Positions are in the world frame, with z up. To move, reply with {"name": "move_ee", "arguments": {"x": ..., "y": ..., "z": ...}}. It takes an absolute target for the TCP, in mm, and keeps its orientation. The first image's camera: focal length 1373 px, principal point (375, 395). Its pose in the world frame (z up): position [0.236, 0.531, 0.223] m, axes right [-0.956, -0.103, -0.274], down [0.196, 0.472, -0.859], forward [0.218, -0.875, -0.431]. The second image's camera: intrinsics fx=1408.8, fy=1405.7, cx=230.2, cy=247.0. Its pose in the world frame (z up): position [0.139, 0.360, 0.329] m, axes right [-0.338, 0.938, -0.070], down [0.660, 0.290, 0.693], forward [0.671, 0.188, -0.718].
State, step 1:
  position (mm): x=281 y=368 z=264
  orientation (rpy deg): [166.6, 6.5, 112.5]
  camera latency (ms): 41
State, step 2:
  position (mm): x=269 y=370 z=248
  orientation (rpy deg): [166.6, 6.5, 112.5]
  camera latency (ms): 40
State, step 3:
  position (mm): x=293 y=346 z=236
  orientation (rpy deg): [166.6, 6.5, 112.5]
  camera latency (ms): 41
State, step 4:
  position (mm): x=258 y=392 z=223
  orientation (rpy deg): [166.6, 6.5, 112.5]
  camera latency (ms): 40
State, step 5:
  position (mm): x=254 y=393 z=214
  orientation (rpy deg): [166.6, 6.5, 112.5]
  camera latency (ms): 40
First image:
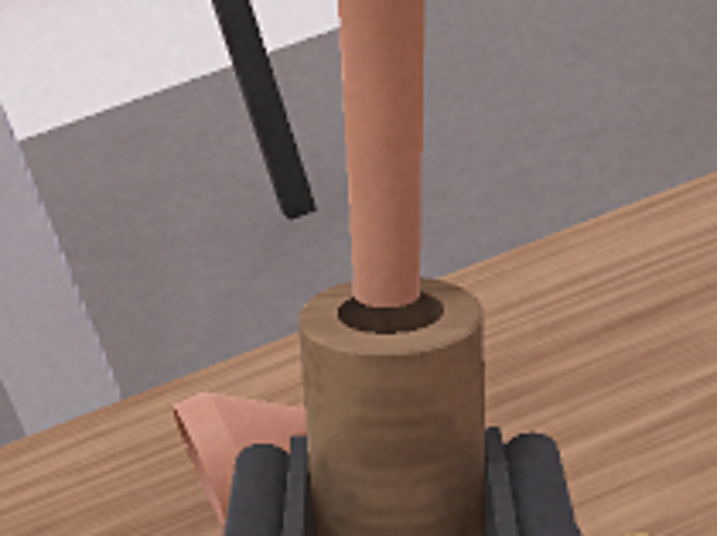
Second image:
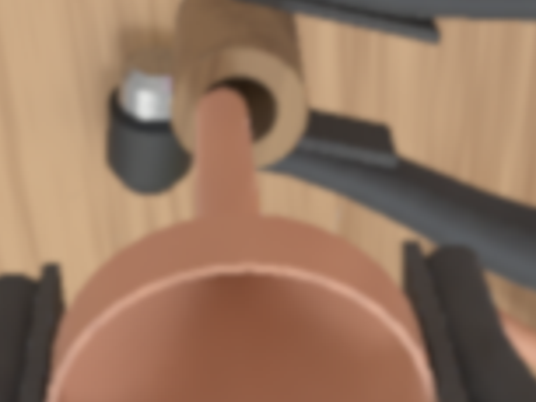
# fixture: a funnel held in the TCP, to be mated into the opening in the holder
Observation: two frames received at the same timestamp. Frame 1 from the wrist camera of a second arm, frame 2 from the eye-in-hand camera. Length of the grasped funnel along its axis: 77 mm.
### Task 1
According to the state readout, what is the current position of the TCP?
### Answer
x=254 y=393 z=214
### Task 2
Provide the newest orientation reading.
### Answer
[166.6, 6.5, 112.5]
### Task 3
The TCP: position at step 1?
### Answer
x=281 y=368 z=264
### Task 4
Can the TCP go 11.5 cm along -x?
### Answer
{"name": "move_ee", "arguments": {"x": 139, "y": 393, "z": 214}}
